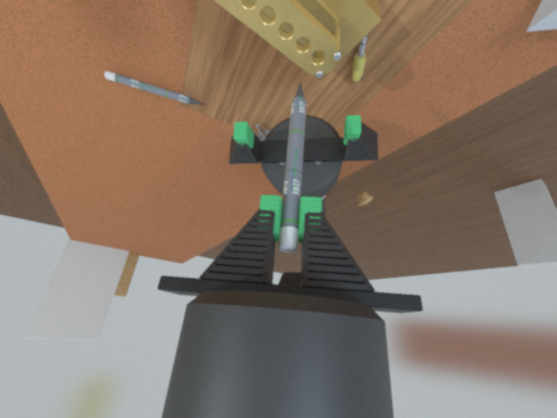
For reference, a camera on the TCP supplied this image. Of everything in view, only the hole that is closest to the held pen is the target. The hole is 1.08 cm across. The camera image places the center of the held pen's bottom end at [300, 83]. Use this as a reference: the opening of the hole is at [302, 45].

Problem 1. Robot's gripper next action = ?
It's lined up and straight, so push it straight in.
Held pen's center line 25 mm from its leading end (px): [298, 110]
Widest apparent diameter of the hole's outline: 15 px
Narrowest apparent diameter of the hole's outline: 14 px
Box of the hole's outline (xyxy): [295, 37, 309, 52]
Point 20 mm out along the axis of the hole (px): [301, 62]
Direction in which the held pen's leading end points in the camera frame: [0.09, -0.90, 0.42]
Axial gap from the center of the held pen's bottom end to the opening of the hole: 42.2 mm
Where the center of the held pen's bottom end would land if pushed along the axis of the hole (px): [303, 45]
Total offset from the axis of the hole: 0.2 mm
